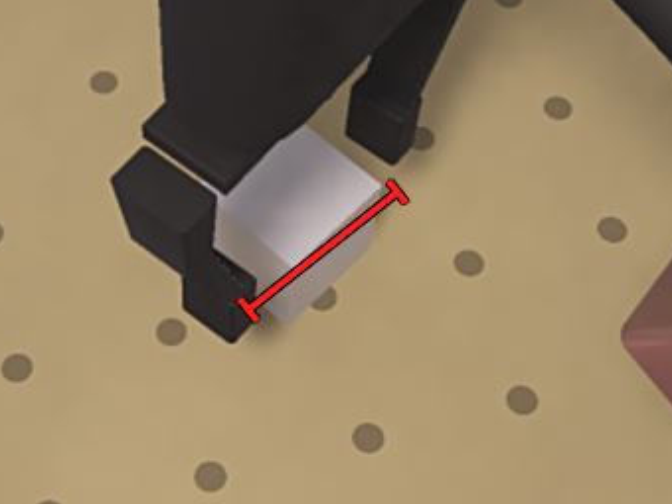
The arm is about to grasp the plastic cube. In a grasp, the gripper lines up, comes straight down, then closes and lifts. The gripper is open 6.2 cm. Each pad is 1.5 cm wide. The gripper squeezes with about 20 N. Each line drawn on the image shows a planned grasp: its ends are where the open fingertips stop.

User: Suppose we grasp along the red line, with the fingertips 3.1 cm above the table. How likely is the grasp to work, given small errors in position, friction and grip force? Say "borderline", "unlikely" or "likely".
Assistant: likely
